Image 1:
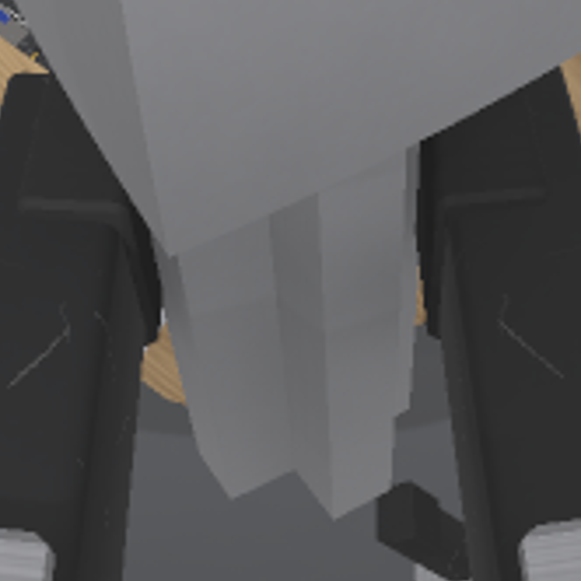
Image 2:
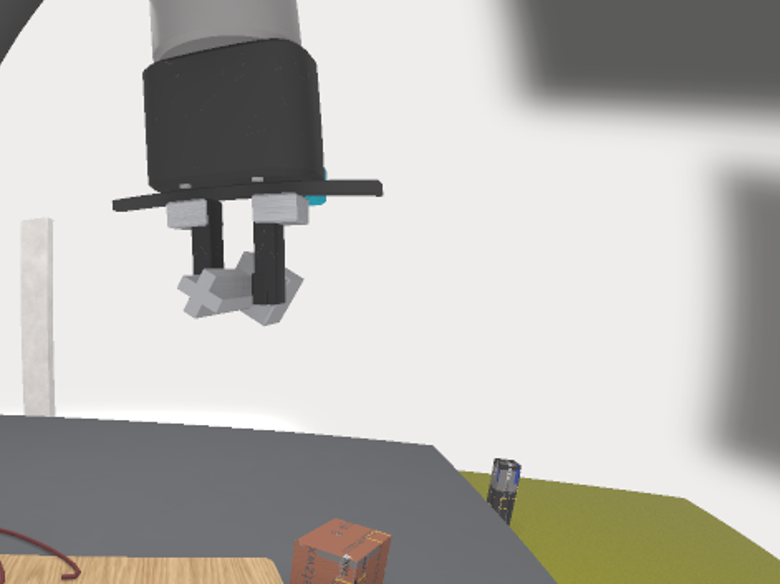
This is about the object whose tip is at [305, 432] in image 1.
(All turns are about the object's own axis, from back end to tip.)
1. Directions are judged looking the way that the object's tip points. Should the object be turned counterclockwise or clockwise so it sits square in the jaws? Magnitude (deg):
Clockwise, 30°

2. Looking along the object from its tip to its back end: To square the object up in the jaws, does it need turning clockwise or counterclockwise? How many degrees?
Counterclockwise, 30°

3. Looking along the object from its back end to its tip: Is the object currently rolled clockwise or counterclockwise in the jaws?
Counterclockwise

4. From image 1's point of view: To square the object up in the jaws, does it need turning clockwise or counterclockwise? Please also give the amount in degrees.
Clockwise, 30°
